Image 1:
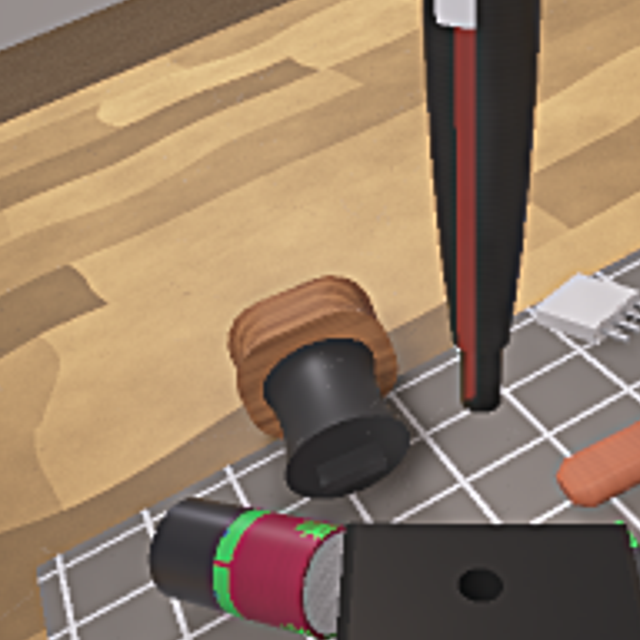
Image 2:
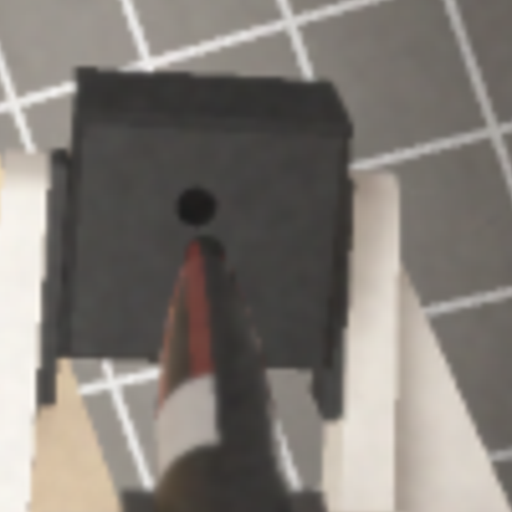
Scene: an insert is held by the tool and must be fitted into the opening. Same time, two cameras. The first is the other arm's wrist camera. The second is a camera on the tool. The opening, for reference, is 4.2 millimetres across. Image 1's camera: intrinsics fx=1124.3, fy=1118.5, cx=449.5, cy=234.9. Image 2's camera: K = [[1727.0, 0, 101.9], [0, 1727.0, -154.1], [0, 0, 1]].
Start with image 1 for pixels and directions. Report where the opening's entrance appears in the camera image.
(480, 585)
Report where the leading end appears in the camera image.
(481, 401)
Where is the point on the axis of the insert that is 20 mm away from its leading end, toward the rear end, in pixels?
(481, 191)
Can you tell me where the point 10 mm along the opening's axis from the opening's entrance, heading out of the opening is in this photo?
(485, 502)
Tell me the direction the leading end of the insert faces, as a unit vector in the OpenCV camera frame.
[0.01, 0.89, 0.46]
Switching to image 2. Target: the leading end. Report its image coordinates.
(204, 254)
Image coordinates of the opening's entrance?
(196, 207)
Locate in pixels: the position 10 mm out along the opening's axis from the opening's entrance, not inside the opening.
(203, 245)
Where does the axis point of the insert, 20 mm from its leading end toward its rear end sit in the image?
(210, 347)
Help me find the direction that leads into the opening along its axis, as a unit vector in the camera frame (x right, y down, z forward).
[-0.01, -0.16, 0.99]
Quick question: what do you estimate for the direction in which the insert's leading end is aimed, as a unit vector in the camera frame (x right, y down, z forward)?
[0.03, -0.13, 0.99]
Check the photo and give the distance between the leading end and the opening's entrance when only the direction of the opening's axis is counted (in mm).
18.9
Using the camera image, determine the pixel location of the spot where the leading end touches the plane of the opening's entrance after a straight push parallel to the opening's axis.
(192, 179)
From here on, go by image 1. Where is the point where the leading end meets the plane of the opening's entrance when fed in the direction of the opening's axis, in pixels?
(472, 562)
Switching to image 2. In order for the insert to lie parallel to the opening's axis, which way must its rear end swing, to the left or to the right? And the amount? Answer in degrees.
2° right
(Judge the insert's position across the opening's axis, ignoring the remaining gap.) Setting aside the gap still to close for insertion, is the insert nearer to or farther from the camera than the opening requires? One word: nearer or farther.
nearer
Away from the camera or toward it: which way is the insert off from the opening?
toward
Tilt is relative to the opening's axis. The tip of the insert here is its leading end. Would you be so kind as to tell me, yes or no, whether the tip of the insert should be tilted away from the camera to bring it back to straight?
No
